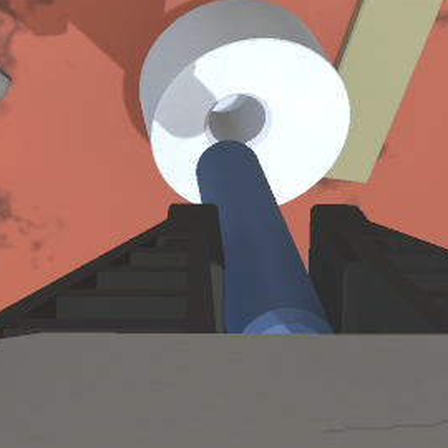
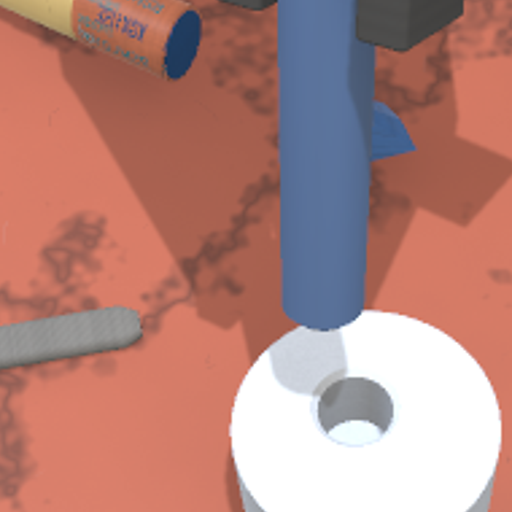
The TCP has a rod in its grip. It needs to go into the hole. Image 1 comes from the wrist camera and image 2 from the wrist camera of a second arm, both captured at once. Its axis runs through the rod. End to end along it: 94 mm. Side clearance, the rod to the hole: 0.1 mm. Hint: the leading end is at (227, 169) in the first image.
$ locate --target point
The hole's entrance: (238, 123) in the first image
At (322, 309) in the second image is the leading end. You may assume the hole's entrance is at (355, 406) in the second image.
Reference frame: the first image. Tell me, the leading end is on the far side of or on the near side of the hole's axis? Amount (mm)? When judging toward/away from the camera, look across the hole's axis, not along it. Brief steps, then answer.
The first image: leading end at (227, 169), hole at (238, 123)
The second image: leading end at (322, 309), hole at (355, 406)
Let g be the gap along the axis, d the offset away from the first image's camera, and s the offset to the right in the first image
s ≈ -6.9 mm
In the first image it looks 9.4 mm out along the axis: 0.55 g + 0.83 d + 0.02 s = 9.4
In the second image it looks 18.3 mm out along the axis: 0.5 g - 0.85 d - 0.16 s = 18.3
Solving: g = 25.4 mm, d = -5.3 mm
Answer: 5.3 mm to the near side
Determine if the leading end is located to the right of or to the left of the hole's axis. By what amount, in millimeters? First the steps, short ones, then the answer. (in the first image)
Leading end at (227, 169), hole at (238, 123)
Gap along the axis ≈ 25.3 mm
Pushed straight in, it lands at (208, 116)
Its miss has a component of 25.6 px left
Scale that way ≈ 3.72 px/mm
Offset = 25.6 / 3.72 = 6.9 mm
Answer: 6.9 mm left
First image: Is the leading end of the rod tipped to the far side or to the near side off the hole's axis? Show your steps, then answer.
Leading end at (227, 169)
50 mm back along its center line: (252, 247)
If it were straight, that would be at (278, 308)
The difference has a component of 57.6 px to the near side
At about 3.8 px/mm, that's 57.6 / 3.8 = 15.2 mm
Its back end leans asin(15.2 / 50) = 18° that way, so its leading end points to the far side
Answer: far side
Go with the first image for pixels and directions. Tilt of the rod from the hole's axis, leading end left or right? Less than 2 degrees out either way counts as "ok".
ok
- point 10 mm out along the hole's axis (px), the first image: (246, 142)
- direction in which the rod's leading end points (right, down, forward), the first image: [-0.09, -0.25, 0.96]
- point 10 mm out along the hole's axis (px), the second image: (354, 381)
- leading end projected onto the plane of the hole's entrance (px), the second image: (327, 379)
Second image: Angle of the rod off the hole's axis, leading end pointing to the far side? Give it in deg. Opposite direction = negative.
-17
